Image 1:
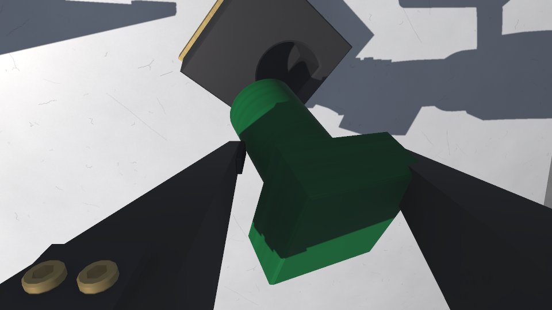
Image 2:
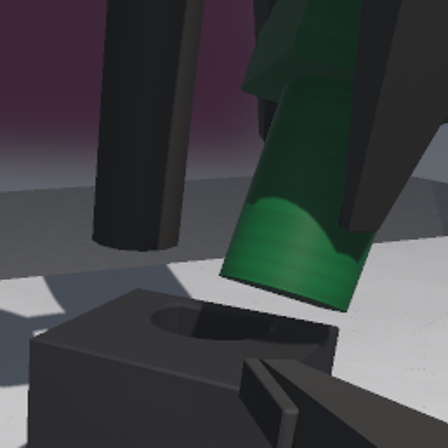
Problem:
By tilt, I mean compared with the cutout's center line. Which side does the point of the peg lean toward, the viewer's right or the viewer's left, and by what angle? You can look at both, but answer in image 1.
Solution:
The viewer's left, 12°
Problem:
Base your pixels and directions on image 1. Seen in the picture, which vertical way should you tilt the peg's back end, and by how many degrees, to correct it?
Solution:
Up, 17°
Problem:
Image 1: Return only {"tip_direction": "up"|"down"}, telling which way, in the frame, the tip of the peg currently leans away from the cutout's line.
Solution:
{"tip_direction": "up"}
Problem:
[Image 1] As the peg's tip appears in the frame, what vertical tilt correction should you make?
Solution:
Tip tilted down
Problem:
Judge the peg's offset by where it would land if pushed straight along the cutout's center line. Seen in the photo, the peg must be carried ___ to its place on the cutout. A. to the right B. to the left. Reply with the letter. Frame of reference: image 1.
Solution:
A
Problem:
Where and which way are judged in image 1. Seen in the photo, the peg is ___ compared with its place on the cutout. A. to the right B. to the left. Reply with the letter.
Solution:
B
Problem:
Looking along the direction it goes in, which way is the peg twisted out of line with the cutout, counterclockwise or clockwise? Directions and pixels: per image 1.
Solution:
It's twisted 32° counterclockwise out of line.
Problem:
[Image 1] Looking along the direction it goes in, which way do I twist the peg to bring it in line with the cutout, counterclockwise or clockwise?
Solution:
Twist it 32° clockwise.
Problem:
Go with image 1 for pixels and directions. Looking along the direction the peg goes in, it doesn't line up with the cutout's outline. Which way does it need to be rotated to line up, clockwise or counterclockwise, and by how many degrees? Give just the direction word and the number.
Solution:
clockwise 32
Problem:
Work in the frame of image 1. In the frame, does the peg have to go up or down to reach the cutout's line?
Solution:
It has to go up in the frame.
